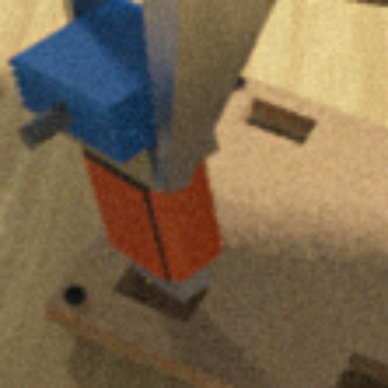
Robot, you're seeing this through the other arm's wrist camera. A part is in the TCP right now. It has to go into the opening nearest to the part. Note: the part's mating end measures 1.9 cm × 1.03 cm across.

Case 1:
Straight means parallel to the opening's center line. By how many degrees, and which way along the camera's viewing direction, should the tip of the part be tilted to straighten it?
5° away from the camera

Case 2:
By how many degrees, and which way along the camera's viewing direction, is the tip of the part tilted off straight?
5° toward the camera

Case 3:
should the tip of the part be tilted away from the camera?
yes

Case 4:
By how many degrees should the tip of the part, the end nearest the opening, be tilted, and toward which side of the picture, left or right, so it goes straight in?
14° to the left

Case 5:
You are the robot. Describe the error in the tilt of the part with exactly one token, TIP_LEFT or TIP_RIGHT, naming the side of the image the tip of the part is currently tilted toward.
TIP_RIGHT

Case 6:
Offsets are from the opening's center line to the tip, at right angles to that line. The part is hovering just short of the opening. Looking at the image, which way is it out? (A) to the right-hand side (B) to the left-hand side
A

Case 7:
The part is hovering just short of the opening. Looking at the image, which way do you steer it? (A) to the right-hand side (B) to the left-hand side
B

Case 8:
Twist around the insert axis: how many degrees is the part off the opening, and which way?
22°, clockwise

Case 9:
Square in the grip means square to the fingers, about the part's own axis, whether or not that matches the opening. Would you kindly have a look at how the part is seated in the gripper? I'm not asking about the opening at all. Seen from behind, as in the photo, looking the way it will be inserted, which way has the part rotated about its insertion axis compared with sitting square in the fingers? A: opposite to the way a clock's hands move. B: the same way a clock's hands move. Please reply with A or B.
A

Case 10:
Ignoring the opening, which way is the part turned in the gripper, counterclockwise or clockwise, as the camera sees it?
It's turned counterclockwise in the gripper.

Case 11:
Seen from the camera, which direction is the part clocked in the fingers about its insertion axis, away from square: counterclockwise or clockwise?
counterclockwise
